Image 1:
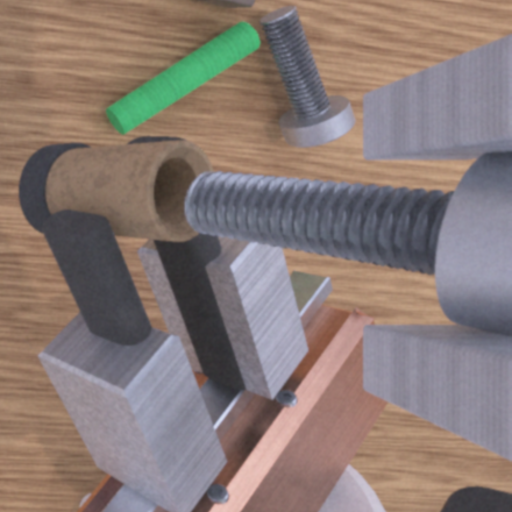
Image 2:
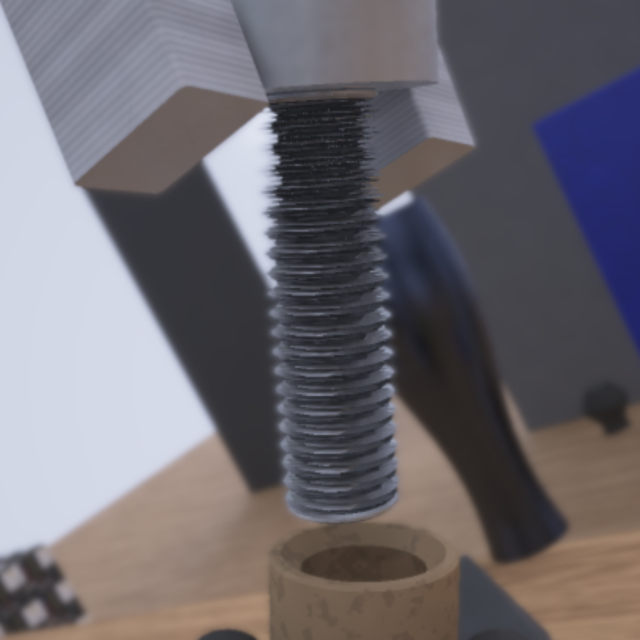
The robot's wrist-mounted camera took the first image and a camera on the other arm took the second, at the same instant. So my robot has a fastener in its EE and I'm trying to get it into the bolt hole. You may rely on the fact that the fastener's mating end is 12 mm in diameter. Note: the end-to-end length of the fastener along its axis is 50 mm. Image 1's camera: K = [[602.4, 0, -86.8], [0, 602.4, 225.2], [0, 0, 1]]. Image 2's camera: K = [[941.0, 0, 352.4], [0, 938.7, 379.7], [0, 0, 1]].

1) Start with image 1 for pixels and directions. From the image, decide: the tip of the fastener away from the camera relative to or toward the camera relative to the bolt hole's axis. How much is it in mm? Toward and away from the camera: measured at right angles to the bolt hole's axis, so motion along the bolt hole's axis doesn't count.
Toward, 1 mm
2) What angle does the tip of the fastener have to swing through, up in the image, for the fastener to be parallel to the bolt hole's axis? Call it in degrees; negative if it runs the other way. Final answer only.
-6
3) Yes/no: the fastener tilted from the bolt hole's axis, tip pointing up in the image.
Yes
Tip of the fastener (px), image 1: (204, 201)
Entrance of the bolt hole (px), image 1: (184, 191)
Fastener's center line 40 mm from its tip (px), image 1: (476, 238)
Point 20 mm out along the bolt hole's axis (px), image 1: (287, 191)
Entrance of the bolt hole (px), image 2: (363, 549)
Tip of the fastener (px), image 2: (343, 502)
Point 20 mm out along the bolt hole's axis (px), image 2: (364, 361)
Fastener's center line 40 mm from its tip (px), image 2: (314, 96)
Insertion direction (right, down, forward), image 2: [0.00, 0.98, 0.18]
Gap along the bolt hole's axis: 5 mm
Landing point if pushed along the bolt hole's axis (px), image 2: (343, 553)
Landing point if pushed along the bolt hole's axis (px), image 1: (179, 201)
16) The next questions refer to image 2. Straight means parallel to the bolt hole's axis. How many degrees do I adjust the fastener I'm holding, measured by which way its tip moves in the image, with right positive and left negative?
-4°
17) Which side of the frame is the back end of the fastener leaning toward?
Left
